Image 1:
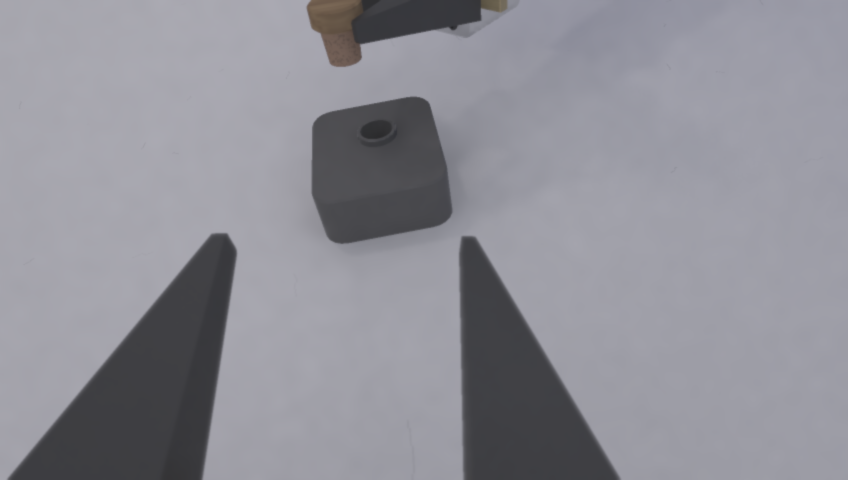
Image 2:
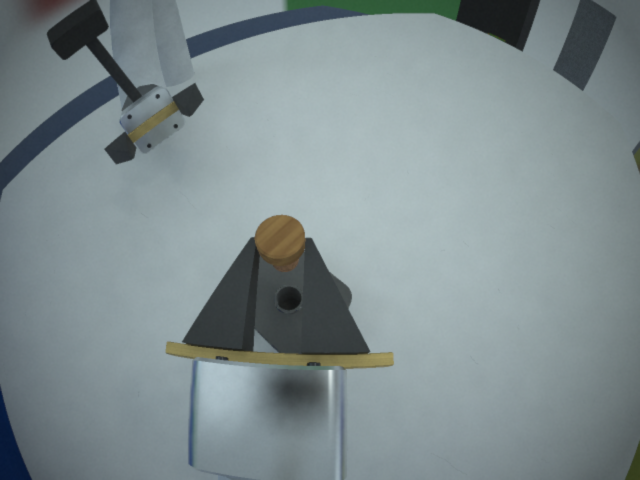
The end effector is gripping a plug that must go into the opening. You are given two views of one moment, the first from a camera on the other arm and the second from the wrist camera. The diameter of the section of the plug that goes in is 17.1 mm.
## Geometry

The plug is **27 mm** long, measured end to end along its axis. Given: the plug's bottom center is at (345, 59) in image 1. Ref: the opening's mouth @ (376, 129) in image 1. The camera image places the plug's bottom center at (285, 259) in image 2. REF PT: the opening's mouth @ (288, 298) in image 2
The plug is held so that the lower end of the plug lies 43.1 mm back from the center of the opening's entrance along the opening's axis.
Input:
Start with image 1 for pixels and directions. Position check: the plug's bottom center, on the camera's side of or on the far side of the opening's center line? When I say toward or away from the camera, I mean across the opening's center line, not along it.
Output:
camera's side
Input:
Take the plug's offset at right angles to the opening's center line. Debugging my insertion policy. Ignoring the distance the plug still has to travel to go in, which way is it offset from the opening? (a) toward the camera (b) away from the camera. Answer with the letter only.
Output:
a
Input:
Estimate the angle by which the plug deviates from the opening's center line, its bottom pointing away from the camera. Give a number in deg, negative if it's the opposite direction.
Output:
-1
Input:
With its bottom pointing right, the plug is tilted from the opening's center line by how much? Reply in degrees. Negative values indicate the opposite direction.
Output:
-2
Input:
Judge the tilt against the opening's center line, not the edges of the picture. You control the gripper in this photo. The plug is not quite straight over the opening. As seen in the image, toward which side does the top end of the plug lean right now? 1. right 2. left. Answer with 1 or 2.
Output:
1
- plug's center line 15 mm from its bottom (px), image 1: (338, 27)
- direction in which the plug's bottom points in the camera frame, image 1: [0.10, 0.72, 0.69]
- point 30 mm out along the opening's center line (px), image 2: (284, 281)
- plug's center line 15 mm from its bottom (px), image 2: (282, 246)
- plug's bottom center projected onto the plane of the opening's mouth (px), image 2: (291, 288)
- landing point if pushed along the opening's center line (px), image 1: (364, 136)
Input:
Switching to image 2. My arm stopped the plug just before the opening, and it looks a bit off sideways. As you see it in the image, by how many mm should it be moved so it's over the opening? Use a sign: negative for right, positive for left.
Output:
+3.3 mm
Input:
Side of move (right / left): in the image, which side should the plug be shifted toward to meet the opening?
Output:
Left
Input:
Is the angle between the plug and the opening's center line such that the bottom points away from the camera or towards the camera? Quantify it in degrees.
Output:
2 deg away
